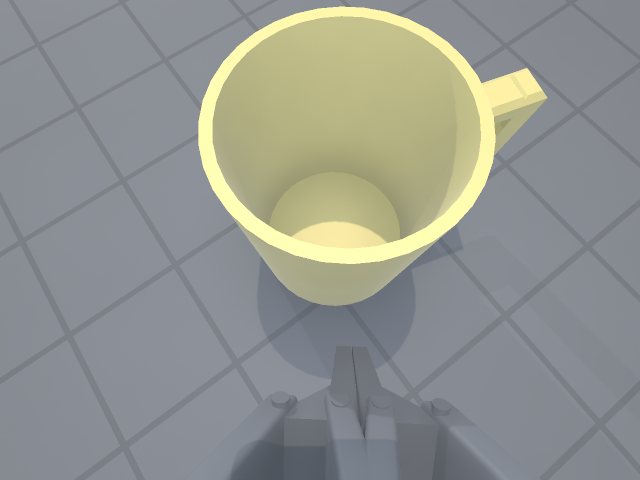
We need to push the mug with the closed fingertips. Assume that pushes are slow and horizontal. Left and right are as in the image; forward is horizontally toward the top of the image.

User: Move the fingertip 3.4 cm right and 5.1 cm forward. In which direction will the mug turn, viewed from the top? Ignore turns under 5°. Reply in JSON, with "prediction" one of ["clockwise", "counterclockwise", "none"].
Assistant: {"prediction": "counterclockwise"}

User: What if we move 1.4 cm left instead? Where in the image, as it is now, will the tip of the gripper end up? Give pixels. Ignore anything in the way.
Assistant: [310, 374]

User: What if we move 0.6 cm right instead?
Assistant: [366, 374]
